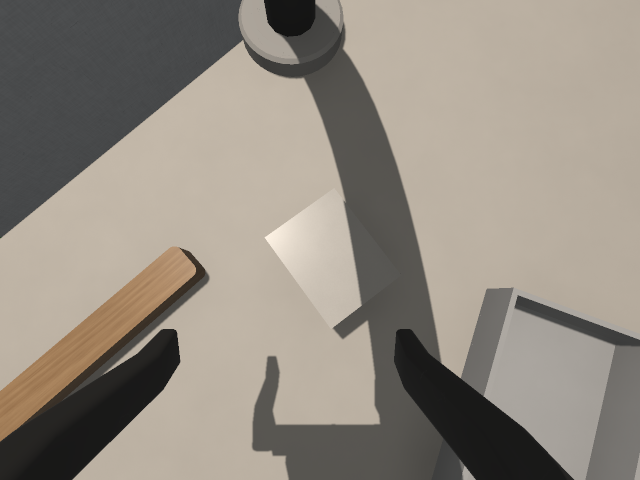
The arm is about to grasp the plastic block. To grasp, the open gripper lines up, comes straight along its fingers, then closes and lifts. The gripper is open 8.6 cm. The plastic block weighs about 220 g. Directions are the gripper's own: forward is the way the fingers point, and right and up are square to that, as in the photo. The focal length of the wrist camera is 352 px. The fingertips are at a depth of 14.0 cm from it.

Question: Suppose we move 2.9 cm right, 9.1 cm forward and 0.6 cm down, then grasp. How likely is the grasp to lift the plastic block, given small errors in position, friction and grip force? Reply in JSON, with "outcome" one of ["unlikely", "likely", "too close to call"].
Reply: {"outcome": "too close to call"}

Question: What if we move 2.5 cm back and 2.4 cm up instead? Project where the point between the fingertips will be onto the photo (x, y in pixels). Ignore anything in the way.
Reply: (280, 326)

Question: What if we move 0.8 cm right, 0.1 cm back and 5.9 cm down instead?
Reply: (308, 465)
